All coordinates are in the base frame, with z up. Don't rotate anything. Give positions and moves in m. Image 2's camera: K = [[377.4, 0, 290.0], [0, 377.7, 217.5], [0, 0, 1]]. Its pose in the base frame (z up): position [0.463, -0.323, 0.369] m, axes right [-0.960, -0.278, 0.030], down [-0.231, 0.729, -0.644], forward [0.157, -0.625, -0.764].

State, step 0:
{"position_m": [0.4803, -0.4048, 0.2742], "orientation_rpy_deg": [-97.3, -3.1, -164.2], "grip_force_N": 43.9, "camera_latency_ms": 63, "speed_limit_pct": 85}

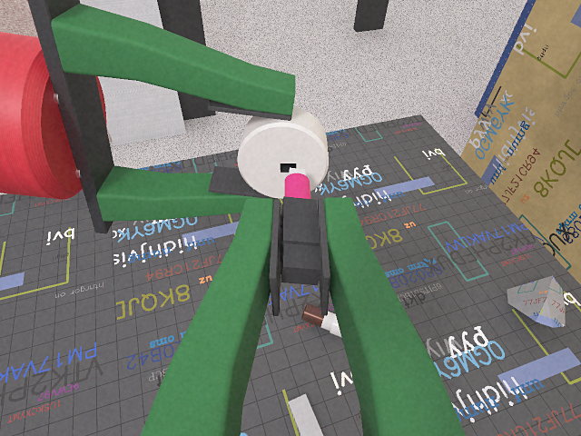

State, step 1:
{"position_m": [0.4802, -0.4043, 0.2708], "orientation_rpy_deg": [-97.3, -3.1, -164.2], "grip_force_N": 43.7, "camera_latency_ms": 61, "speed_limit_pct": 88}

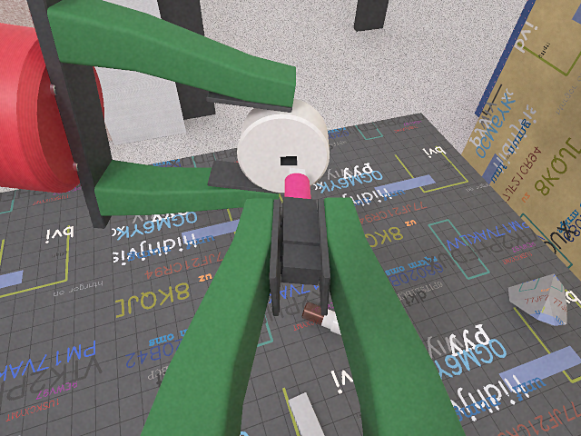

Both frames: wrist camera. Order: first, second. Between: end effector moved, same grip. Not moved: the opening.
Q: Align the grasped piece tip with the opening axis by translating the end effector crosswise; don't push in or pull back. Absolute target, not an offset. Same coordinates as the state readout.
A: [0.4835, -0.4034, 0.2706]
